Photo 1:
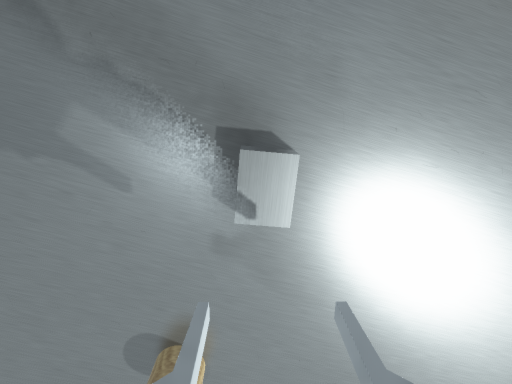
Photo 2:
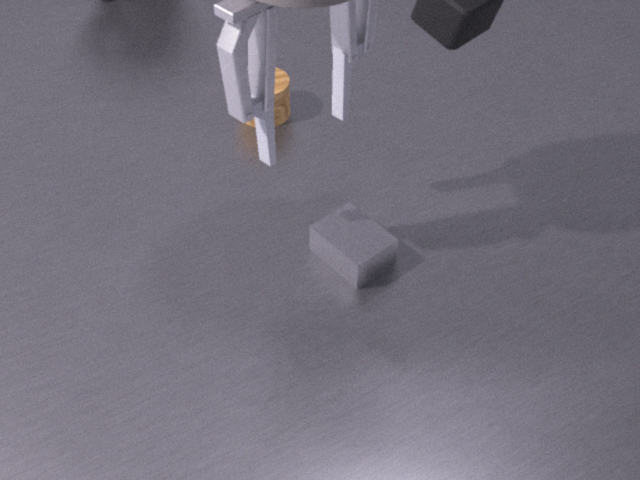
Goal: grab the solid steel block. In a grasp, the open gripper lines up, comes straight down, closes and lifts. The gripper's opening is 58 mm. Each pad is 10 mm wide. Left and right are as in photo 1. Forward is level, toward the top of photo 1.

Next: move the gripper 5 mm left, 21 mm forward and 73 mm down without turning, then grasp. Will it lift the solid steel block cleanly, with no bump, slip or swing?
Yes.
